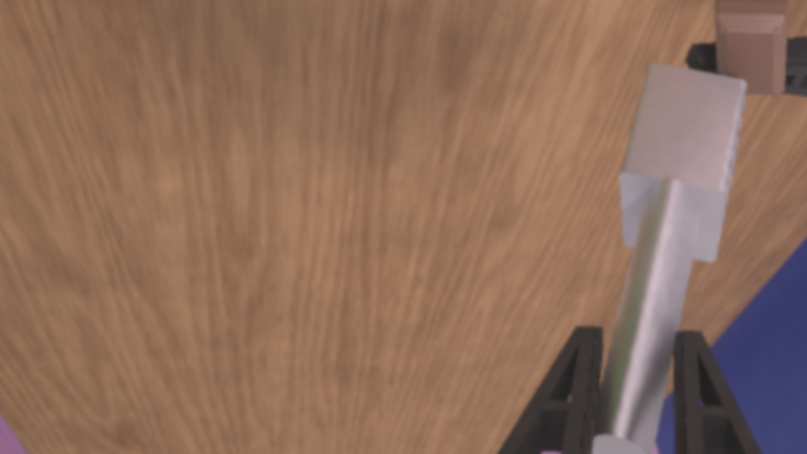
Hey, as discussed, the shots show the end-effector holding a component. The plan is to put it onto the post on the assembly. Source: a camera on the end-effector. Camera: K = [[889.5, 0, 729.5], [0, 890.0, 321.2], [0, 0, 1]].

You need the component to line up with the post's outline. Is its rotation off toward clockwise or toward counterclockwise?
It's off toward clockwise.

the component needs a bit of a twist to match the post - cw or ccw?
ccw

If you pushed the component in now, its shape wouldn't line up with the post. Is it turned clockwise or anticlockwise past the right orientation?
It's turned clockwise past it.

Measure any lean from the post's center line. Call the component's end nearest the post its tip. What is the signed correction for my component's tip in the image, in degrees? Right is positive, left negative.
-6°

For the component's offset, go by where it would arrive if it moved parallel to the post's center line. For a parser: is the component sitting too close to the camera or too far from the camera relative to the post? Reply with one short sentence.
It is too far from the camera.

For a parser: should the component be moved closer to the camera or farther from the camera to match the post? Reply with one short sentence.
It should be moved closer to the camera.

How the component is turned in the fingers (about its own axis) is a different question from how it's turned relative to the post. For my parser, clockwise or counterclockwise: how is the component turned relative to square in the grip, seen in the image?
counterclockwise

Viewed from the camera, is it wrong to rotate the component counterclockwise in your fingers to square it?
Yes

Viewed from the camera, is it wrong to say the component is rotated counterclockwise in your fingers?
No

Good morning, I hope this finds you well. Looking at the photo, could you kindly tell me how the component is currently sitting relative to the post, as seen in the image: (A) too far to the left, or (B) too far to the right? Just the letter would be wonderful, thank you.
A

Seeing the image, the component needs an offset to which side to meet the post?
The right
